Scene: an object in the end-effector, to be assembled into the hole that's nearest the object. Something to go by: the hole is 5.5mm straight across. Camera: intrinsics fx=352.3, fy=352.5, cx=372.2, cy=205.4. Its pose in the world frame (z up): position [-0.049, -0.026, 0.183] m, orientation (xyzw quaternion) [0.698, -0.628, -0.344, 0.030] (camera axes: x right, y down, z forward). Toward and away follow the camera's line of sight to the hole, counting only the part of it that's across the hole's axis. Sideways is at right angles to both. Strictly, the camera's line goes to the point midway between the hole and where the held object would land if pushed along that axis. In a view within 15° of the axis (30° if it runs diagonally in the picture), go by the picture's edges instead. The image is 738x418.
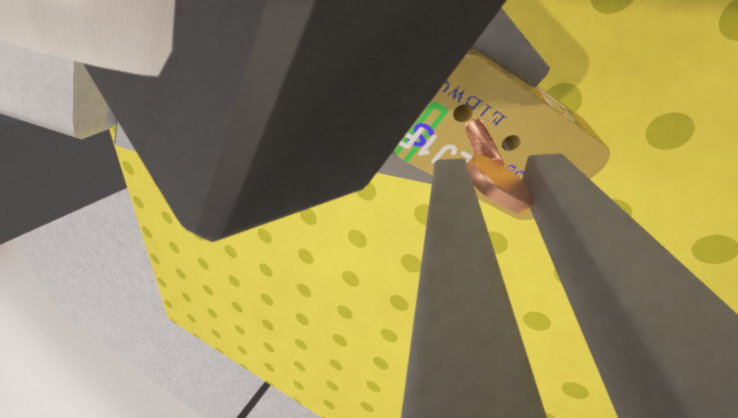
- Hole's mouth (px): (462, 113)
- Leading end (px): (474, 126)
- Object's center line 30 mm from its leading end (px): (507, 200)
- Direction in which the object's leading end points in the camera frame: [0.01, -0.64, 0.77]
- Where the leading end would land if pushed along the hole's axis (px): (467, 107)
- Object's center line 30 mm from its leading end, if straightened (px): (503, 205)

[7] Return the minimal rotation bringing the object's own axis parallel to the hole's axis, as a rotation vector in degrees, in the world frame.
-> [-1, -2, -1]

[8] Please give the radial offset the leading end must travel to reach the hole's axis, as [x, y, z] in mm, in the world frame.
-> [-1.9, 1.0, 0.1]

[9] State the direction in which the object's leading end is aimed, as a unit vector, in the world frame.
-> [0.15, 0.42, -0.89]

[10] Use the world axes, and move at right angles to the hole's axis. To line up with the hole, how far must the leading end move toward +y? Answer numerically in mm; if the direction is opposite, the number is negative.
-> +1

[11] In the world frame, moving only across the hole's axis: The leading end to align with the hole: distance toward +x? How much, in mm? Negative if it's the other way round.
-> -2

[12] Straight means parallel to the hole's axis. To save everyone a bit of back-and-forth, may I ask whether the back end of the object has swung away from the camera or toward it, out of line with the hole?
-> Toward

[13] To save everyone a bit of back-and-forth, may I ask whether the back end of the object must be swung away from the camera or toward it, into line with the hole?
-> Away

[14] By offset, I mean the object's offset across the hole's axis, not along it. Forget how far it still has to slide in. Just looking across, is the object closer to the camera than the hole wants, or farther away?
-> closer

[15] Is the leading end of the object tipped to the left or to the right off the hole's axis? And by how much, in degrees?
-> Left, 2 degrees

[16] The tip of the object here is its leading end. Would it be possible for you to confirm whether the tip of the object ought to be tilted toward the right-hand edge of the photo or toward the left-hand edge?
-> It ought to be tilted toward the right-hand edge.
